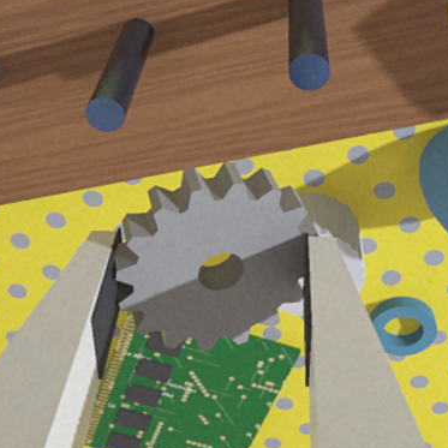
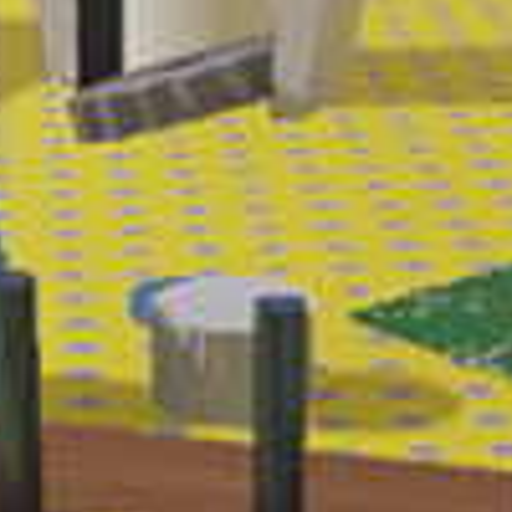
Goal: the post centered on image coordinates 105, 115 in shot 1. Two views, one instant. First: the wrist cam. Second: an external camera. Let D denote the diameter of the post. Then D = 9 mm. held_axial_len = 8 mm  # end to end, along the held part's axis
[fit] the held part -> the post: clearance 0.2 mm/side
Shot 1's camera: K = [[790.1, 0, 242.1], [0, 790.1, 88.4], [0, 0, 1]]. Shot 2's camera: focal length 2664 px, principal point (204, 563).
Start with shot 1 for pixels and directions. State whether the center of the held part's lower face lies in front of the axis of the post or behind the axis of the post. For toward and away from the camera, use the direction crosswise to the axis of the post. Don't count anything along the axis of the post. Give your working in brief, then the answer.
Shot 1: leading end at (212, 247), post at (105, 115)
Shot 2: leading end at (194, 109), post at (281, 302)
Let g be the gap along the axis, d the offset away from shot 1's camera, and s the offset to the right in shot 1
s ≈ 29.4 mm
In shot 1 it looks 17.5 mm out along the axis: 0.54 g + 0.83 d - 0.13 s = 17.5
In shot 2 it looks 32.6 mm out along the axis: 0.94 g + 0.24 d + 0.23 s = 32.6
Solving: g = 25.1 mm, d = 9.4 mm
=> Behind

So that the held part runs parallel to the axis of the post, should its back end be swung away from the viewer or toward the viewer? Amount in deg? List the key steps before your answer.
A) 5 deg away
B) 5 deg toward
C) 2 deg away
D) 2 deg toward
Leading end at (212, 247)
10 mm back along its center line: (224, 279)
If it were straight, that would be at (208, 281)
The difference has a component of 3.3 px toward the viewer
At about 3.95 px/mm, that's 3.3 / 3.95 = 0.8 mm
Its back end leans asin(0.8 / 10) = 5° that way, so its leading end points away from the viewer
=> A

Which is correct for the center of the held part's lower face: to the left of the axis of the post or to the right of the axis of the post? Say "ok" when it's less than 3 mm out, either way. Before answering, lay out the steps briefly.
Leading end at (212, 247), post at (105, 115)
Gap along the axis ≈ 25.2 mm
Pushed straight on, it lands at (221, 178)
Its miss has a component of 128.2 px to the right
Scale that way ≈ 4.35 px/mm
Offset = 128.2 / 4.35 = 29.5 mm
=> Right

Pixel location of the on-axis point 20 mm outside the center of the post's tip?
(85, 164)

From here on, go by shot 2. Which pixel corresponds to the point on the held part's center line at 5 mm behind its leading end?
(186, 80)

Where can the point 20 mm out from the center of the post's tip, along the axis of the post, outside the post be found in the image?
(282, 185)

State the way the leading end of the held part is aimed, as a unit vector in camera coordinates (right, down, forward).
[0.27, 0.93, 0.27]

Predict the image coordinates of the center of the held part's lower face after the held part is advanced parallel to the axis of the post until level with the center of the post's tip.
(194, 250)

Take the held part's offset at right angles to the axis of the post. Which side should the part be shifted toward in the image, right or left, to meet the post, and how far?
Right, 14.8 mm

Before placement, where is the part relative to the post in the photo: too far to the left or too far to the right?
It's too far to the left.

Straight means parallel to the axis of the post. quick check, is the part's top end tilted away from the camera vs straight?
yes

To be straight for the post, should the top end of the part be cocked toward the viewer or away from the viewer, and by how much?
Toward the viewer, 9°
